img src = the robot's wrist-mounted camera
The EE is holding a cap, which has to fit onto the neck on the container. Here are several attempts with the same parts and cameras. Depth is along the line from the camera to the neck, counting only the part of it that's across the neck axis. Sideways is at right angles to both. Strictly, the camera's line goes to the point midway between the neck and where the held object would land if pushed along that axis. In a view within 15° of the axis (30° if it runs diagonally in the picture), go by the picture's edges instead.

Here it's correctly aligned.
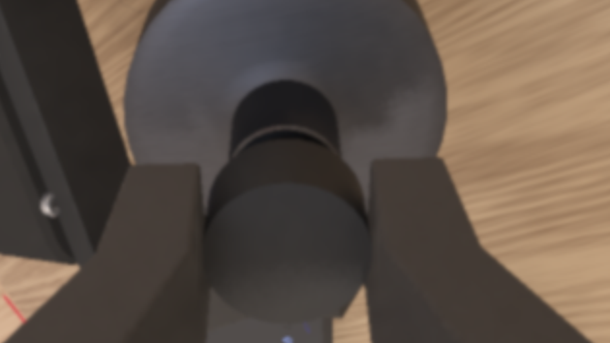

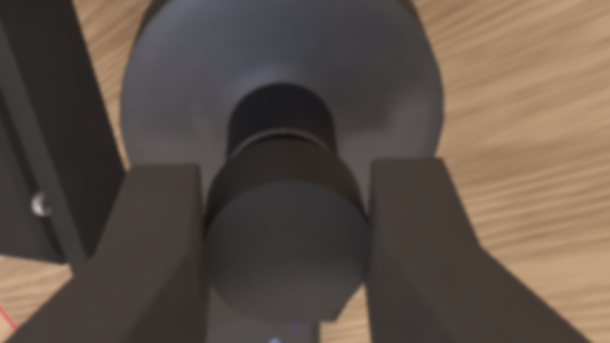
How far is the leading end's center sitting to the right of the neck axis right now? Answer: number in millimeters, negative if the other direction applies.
0
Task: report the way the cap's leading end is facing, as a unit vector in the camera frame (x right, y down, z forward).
[-0.01, -0.58, 0.82]

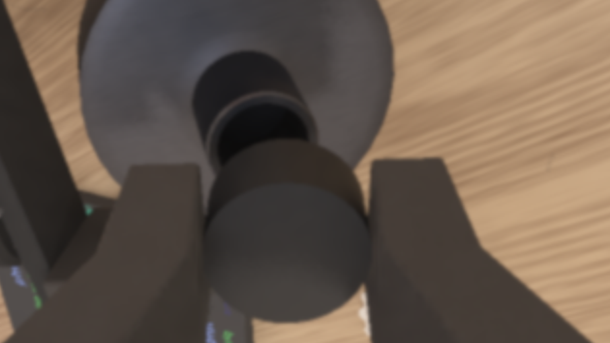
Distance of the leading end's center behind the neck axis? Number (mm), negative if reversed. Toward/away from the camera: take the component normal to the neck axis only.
3
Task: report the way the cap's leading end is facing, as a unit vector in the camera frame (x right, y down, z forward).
[0.03, -0.60, 0.80]

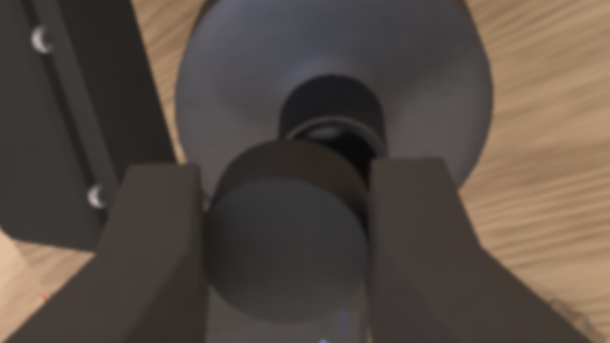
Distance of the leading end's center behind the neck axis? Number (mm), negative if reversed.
0
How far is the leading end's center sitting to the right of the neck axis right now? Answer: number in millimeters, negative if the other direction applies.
-6
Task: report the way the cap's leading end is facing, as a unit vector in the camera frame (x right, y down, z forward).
[0.14, -0.56, 0.82]

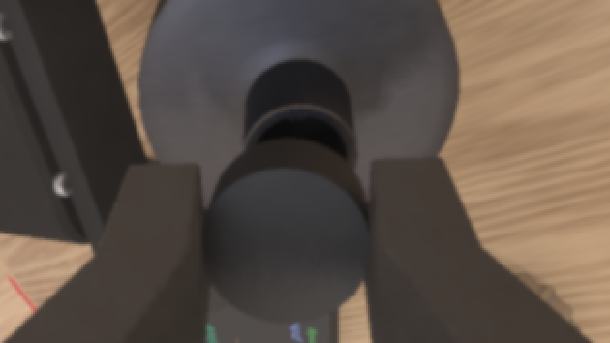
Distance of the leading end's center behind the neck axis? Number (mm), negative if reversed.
2
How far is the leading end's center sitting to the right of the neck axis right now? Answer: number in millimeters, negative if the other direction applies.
-2
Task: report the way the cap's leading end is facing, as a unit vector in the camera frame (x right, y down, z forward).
[0.10, -0.47, 0.88]

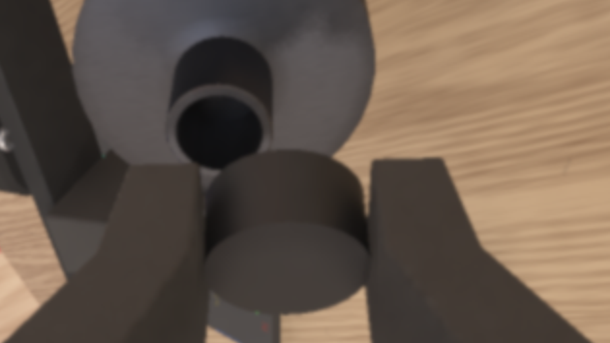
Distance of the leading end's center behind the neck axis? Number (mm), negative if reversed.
-4
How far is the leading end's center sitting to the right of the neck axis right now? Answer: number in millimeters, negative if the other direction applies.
10
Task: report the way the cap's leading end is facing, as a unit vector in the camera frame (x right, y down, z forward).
[0.00, -0.84, 0.54]

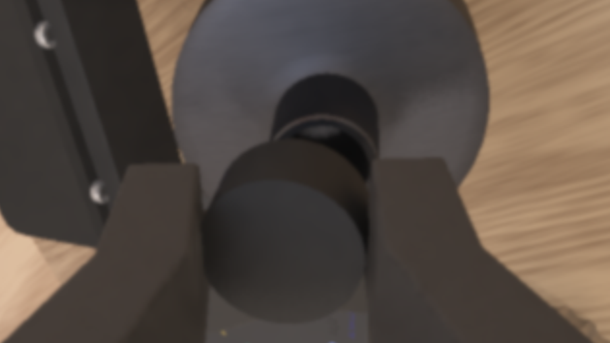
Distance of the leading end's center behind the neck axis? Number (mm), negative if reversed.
0
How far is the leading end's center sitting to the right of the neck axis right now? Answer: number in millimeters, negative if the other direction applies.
-3
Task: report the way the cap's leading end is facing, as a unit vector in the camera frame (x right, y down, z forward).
[0.20, -0.57, 0.80]
